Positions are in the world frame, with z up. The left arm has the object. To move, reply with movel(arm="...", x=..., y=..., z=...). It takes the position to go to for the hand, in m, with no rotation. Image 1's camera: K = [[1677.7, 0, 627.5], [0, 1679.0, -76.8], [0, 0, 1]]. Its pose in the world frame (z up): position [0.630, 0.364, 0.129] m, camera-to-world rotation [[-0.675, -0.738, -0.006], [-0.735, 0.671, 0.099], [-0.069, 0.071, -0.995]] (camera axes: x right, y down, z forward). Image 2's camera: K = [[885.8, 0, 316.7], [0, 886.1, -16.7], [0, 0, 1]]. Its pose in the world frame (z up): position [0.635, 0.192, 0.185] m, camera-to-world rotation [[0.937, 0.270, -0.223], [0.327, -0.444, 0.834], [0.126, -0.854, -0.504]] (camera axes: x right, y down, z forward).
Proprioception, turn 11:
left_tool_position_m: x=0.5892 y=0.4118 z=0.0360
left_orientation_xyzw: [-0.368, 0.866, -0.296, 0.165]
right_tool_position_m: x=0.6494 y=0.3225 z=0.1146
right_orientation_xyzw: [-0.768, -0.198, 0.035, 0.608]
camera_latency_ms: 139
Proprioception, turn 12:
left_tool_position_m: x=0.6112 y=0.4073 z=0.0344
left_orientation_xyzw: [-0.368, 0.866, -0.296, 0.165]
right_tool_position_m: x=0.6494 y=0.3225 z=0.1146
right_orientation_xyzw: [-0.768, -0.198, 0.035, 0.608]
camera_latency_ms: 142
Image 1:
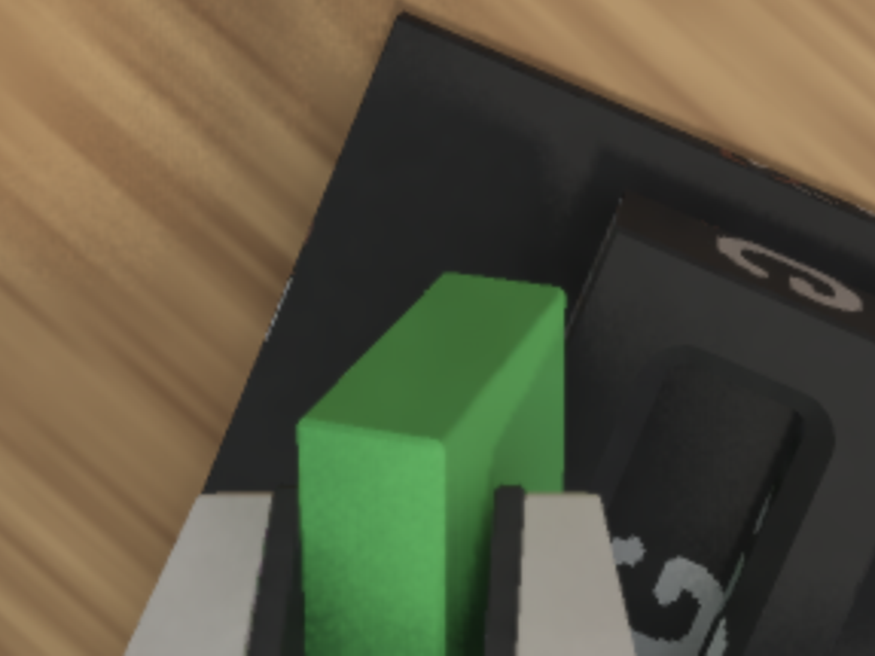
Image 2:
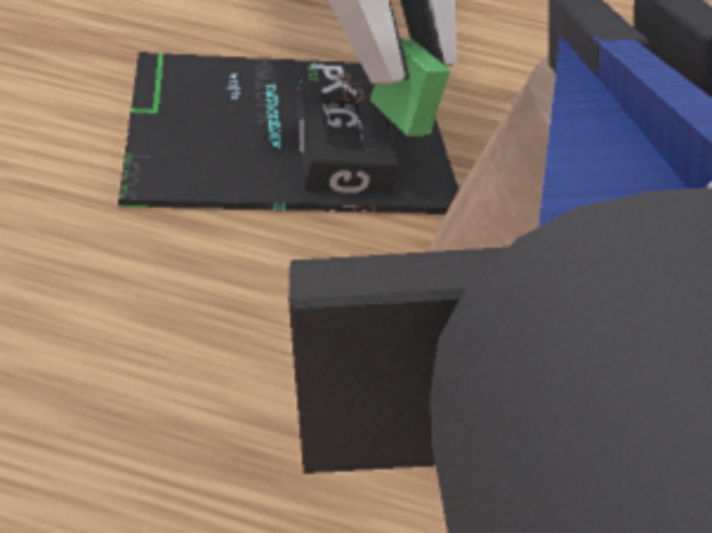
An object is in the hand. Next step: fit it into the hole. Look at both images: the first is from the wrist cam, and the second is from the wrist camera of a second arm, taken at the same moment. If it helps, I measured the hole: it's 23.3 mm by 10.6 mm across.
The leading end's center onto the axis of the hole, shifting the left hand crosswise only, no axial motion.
movel(arm="left", x=0.5958, y=0.4060, z=0.0344)

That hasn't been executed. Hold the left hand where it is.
movel(arm="left", x=0.6112, y=0.4073, z=0.0344)
